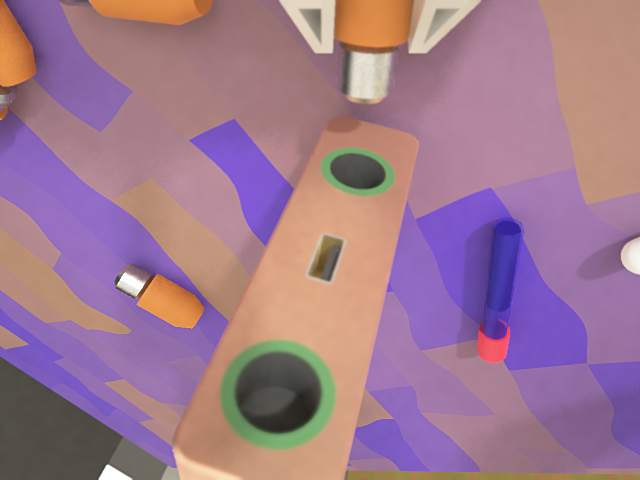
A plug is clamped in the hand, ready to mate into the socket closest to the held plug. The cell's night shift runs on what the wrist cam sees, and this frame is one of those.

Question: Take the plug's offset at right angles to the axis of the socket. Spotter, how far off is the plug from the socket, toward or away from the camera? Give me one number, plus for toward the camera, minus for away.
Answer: -8.8 mm
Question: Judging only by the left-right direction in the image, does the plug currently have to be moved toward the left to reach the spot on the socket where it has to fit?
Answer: No
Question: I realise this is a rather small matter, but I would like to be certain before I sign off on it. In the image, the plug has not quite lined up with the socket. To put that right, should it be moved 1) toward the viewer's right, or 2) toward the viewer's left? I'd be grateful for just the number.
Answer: 1
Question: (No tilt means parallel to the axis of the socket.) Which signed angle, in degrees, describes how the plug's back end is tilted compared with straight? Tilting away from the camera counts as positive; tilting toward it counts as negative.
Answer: +8°
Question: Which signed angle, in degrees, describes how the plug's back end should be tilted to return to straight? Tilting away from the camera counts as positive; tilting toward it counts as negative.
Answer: -8°
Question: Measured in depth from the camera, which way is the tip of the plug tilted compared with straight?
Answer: Toward the camera
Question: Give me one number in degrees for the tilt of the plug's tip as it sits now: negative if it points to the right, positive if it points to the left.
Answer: -6°
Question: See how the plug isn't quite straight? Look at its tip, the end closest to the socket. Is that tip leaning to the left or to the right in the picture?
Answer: Right
